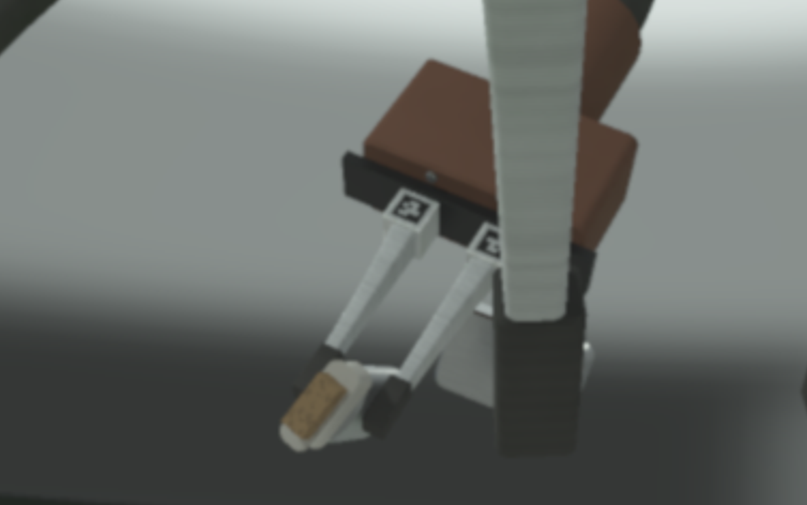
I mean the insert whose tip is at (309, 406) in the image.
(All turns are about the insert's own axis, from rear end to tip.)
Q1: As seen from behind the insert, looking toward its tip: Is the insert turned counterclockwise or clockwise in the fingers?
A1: Counterclockwise
